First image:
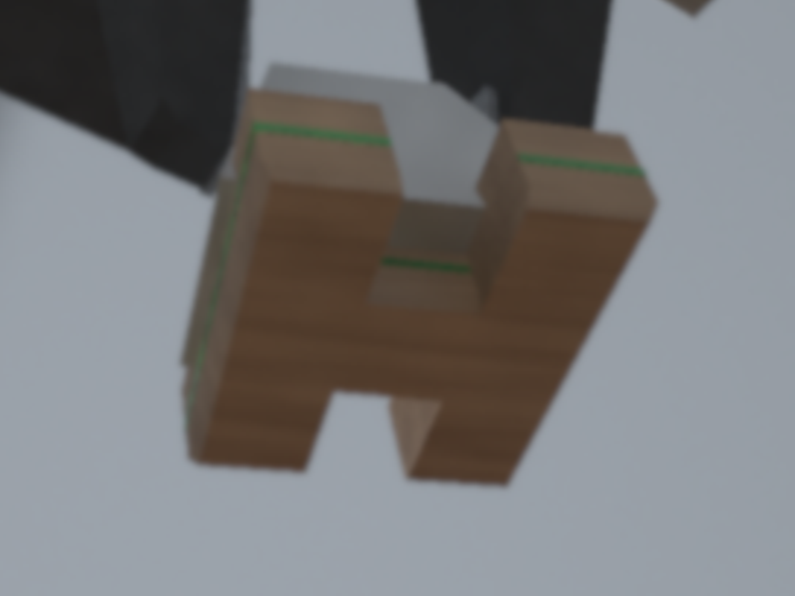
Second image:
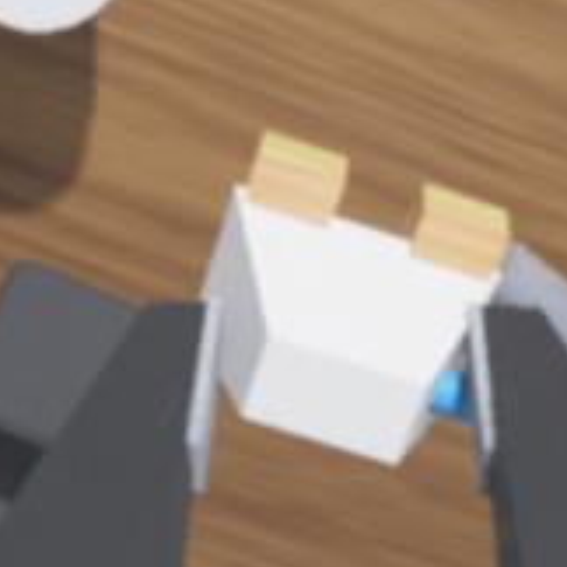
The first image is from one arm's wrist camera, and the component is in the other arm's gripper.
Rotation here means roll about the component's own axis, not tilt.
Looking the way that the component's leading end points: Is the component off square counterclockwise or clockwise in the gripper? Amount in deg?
18° clockwise

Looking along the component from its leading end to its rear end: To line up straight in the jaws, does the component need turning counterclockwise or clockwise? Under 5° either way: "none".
Clockwise

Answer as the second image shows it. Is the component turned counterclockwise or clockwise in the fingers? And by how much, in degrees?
18° clockwise

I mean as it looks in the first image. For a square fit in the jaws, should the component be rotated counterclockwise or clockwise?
Clockwise
